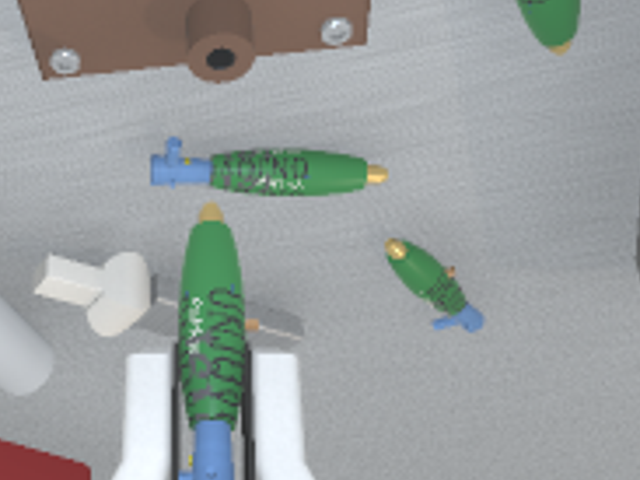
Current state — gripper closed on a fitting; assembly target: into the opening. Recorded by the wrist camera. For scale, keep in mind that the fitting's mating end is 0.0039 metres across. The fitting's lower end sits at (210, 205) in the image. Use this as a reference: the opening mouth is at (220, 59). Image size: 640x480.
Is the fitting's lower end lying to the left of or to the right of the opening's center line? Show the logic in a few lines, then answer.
Tip at (210, 205), opening at (220, 59)
Gap along the axis ≈ 22.8 mm
Pushed straight in, it lands at (205, 96)
Its miss has a component of 16.9 px to the left
Scale that way ≈ 6.04 px/mm
Offset = 16.9 / 6.04 = 2.8 mm
Answer: Left
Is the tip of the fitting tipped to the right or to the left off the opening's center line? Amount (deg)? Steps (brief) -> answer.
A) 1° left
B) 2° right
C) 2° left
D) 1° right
Tip at (210, 205)
30 mm back along its center line: (212, 375)
If it were straight, that would be at (218, 375)
The difference has a component of 6.2 px to the left
At about 6.94 px/mm, that's 6.2 / 6.94 = 0.9 mm
Its tail end leans asin(0.9 / 30) = 2° that way, so its tip points to the right
Answer: B
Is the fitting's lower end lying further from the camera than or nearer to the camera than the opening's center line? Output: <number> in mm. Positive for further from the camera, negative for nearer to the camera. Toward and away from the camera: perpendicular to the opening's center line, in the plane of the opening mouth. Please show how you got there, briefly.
Tip at (210, 205), opening at (220, 59)
Gap along the axis ≈ 22.8 mm
Pushed straight in, it lands at (205, 96)
Its miss has a component of 35.6 px further from the camera
Scale that way ≈ 4.28 px/mm
Offset = 35.6 / 4.28 = 8.3 mm
Answer: 8.3
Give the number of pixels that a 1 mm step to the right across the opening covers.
6.2
